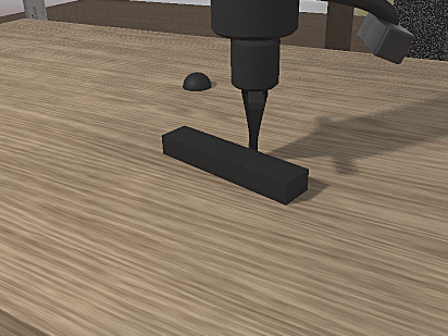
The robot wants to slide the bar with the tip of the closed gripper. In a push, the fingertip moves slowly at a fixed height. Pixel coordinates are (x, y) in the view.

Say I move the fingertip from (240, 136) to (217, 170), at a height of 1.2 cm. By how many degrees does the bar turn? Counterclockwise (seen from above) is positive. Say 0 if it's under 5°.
25
